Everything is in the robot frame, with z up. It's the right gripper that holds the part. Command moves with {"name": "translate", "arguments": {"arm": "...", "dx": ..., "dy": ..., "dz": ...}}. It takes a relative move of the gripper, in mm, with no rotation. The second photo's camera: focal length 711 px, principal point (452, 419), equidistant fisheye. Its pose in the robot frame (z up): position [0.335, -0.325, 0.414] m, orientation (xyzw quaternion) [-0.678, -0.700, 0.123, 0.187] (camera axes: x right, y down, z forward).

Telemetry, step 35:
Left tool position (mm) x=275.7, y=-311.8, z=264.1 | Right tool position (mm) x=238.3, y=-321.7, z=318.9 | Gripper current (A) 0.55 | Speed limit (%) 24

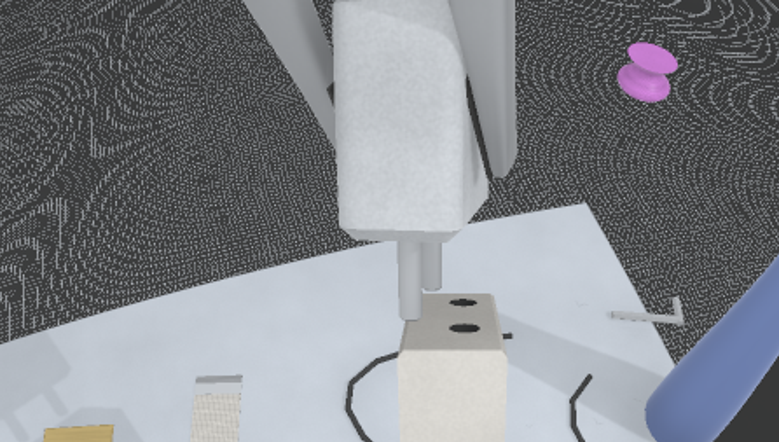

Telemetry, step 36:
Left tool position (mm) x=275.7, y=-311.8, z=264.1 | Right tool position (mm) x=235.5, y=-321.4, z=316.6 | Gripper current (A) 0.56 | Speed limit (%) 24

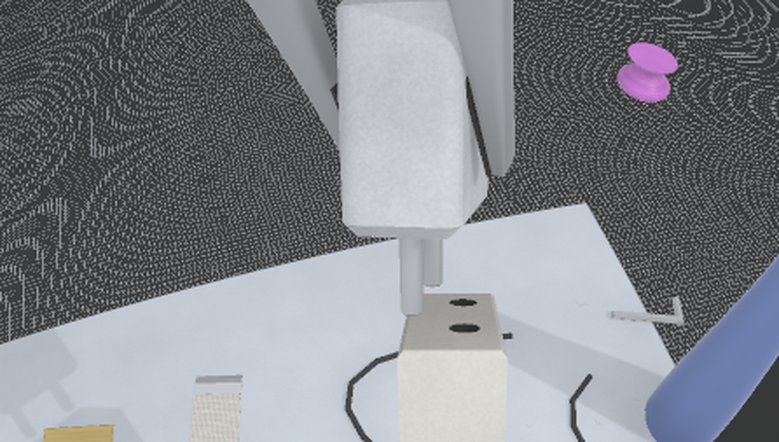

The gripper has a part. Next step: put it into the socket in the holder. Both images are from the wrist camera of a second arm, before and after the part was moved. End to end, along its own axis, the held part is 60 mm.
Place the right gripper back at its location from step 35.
{"name": "translate", "arguments": {"arm": "right", "dx": 2.8, "dy": -0.3, "dz": 2.3}}
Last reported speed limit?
24%
